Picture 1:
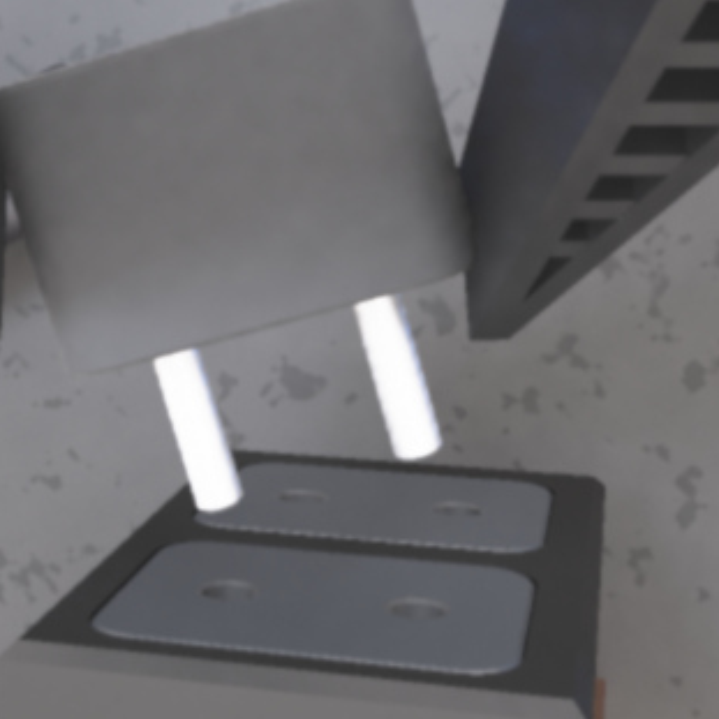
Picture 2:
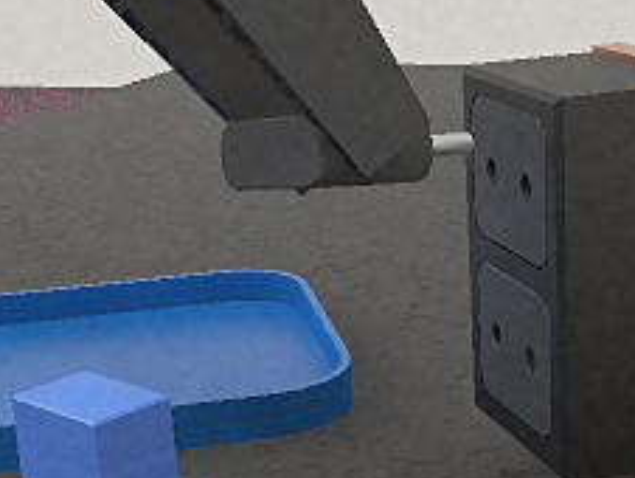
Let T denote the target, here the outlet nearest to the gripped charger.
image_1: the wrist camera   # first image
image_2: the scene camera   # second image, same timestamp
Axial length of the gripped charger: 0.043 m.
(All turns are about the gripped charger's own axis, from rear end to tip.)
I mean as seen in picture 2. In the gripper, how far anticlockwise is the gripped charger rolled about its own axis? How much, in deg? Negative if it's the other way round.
-5
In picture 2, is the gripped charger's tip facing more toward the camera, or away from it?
Away
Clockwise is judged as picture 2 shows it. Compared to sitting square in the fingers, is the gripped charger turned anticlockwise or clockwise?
Clockwise
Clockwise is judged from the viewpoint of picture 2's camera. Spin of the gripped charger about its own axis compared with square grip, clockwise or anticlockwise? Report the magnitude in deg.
Clockwise, 5°
